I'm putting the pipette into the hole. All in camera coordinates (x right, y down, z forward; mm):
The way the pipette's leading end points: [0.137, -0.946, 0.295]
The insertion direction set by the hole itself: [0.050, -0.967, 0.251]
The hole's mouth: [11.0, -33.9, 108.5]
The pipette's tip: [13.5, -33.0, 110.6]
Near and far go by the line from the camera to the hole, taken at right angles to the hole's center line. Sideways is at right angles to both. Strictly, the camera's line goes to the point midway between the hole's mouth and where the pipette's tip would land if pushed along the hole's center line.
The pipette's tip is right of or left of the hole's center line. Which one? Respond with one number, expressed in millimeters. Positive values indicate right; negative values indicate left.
2
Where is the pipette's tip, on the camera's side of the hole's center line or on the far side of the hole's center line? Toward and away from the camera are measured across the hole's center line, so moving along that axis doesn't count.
Far side
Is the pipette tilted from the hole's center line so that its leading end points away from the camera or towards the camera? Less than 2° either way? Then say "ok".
Away
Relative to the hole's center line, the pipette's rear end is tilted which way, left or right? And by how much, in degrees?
Left, 5°
